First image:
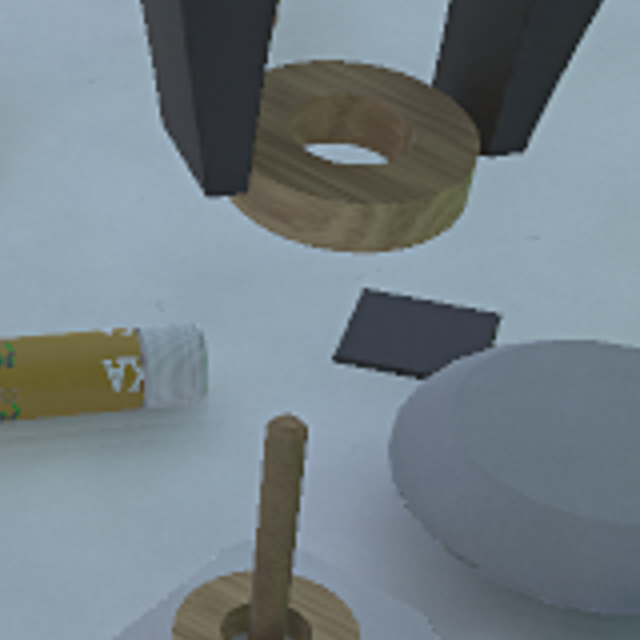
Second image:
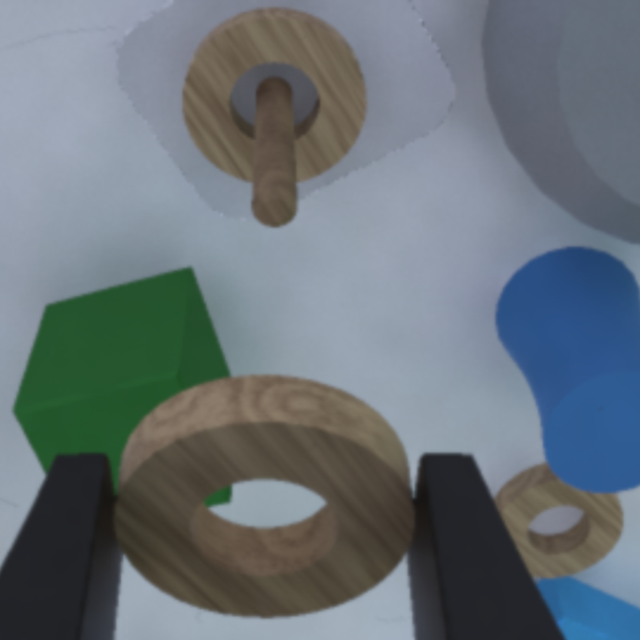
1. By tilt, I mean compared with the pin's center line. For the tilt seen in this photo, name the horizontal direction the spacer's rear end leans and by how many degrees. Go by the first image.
Right, 3°

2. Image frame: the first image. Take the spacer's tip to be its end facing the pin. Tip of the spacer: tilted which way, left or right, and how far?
3° to the left

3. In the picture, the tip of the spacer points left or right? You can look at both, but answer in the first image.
left

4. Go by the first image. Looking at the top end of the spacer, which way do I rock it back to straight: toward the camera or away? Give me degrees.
Away from the camera, 6°

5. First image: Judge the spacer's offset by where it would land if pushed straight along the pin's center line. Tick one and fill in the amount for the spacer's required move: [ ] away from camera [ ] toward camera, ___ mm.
Away from camera, 9.9 mm

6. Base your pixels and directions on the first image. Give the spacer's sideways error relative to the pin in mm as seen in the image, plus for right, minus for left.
+3.8 mm

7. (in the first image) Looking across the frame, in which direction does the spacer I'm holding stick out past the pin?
To the right.

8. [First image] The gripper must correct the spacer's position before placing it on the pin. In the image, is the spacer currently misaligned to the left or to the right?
To the right
